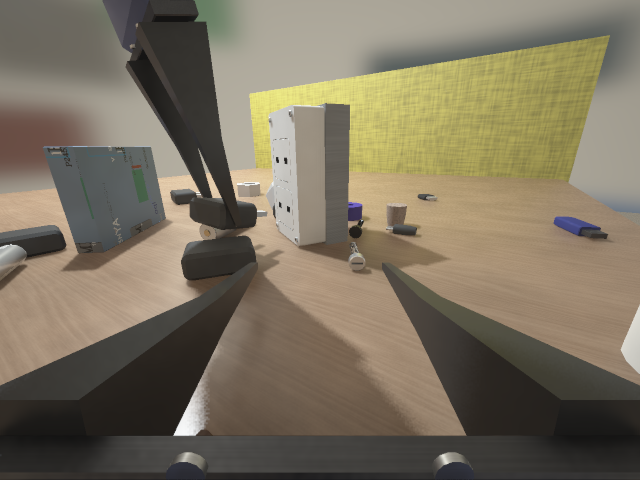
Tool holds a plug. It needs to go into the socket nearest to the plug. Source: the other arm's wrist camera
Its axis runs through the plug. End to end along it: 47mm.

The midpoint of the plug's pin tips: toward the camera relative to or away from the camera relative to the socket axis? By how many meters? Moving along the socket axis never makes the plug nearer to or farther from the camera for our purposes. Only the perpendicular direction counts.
Hard to tell from this view: somewhere between 0.0100 m toward and 0.0020 m away. A closer look or another angle would help.
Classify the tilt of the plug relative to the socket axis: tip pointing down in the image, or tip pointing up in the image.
Down
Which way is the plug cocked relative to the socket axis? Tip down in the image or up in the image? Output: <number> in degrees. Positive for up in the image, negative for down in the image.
-4
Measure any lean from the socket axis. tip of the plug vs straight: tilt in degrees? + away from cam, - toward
+27°
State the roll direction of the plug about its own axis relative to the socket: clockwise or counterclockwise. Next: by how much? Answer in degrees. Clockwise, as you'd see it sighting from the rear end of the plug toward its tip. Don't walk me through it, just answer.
1° counterclockwise
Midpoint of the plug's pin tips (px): (256, 211)
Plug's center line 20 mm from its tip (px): (236, 212)
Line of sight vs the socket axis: 72°
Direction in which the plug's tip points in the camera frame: [0.61, -0.10, 0.79]
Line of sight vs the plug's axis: 51°
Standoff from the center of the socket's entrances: 0.0265 m
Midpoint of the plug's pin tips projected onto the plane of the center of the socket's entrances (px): (285, 208)
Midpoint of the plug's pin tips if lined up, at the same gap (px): (255, 210)
